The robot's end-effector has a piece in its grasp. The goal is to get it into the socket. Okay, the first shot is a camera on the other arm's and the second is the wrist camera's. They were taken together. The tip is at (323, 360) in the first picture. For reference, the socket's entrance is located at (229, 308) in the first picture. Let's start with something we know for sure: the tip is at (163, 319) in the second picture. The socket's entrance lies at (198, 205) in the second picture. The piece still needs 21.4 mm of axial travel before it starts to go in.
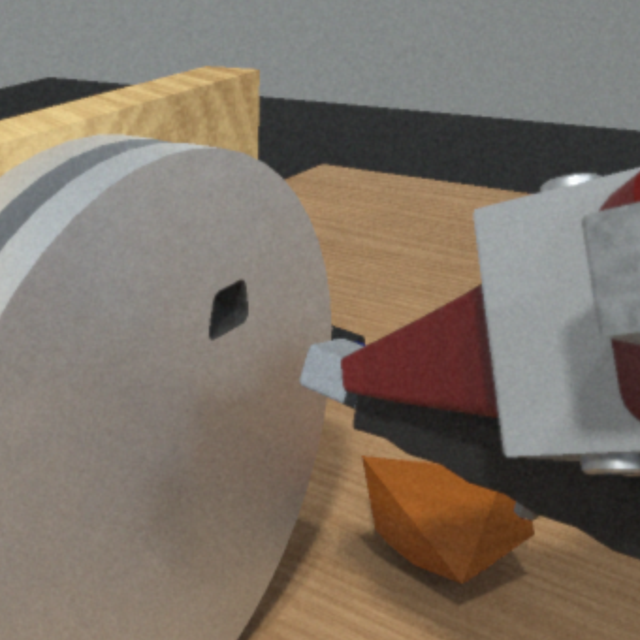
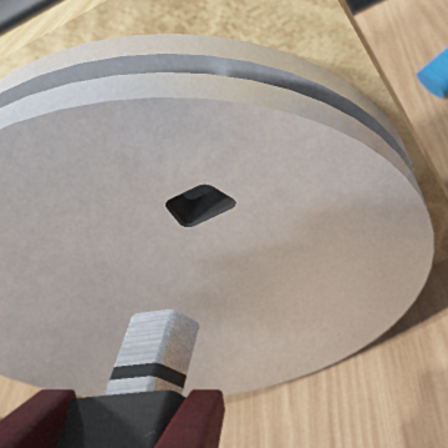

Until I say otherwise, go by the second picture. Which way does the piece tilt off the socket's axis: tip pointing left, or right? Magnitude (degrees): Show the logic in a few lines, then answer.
Tip at (163, 319)
10 mm back along its center line: (144, 381)
If it were straight, that would be at (156, 378)
The difference has a component of 11.7 px left
At about 7.09 px/mm, that's 11.7 / 7.09 = 1.7 mm
Its back end leans asin(1.7 / 10) = 10° that way, so its tip points right
So: 10° right
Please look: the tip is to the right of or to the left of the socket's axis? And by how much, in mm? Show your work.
Tip at (163, 319), socket at (198, 205)
Gap along the axis ≈ 21.4 mm
Pushed straight in, it lands at (176, 221)
Its miss has a component of 20.4 px left
Scale that way ≈ 5.43 px/mm
Offset = 20.4 / 5.43 = 3.8 mm
So: 3.8 mm left
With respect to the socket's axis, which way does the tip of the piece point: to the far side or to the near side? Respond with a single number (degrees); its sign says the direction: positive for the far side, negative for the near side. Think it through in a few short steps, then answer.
If it were straight, the piece would be seen about 59° from end-on
It's seen about 68° from end-on
Its back end leans 68 - 59 = 9° to the far side, so its tip points to the near side
So: -9
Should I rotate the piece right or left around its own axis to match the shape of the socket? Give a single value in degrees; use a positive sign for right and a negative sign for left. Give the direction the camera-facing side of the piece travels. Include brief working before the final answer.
Across its tip, its midline runs from (138, 322) to (189, 316)
Matched to the socket, that would run from (141, 324) to (187, 314)
So it's rolled about 9° right
So: -9
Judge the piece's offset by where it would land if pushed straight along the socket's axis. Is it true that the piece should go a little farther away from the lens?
No
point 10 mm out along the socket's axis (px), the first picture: (280, 322)
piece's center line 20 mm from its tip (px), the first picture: (438, 408)
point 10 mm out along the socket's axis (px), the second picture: (195, 246)
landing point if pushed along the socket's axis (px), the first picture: (208, 327)
